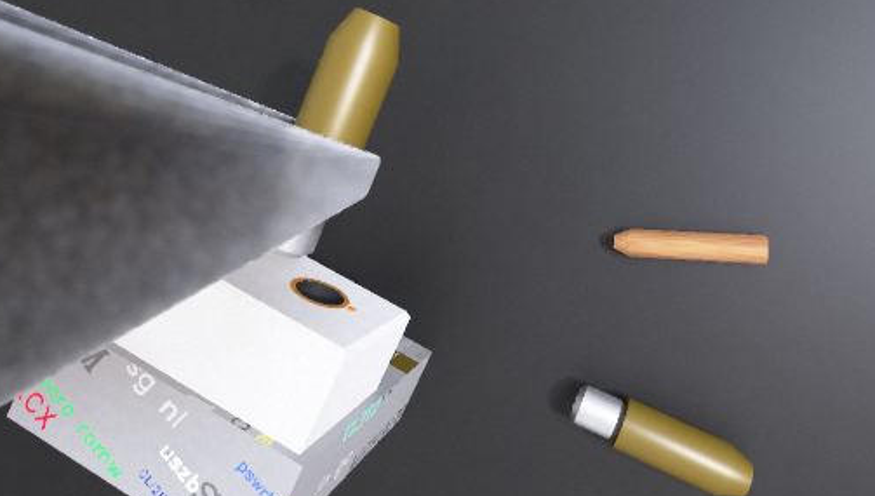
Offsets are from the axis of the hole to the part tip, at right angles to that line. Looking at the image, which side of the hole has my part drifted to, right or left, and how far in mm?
Left, 10.6 mm

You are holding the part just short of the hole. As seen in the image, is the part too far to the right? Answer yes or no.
No

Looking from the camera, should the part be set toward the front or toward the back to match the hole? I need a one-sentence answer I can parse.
It should be set toward the back.

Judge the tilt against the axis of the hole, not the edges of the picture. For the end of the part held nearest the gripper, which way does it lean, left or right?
left
